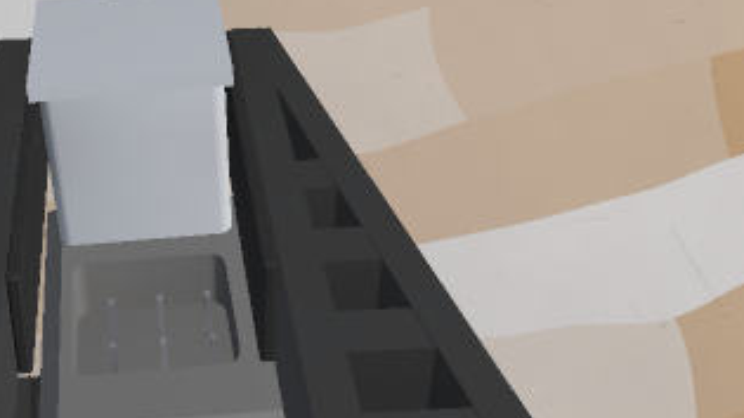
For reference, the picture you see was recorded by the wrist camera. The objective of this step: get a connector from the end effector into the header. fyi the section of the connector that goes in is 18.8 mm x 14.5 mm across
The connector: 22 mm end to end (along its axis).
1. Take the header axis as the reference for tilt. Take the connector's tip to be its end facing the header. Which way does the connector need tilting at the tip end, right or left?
Left

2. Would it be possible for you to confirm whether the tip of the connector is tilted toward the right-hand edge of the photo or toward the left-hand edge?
It is tilted toward the right-hand edge.

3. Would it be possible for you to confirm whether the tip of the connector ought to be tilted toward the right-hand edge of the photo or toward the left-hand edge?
It ought to be tilted toward the left-hand edge.

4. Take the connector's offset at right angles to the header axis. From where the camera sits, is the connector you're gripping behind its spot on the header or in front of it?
Behind

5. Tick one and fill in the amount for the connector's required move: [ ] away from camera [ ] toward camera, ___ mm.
Toward camera, 2 mm

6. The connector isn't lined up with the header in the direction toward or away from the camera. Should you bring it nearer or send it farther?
Nearer
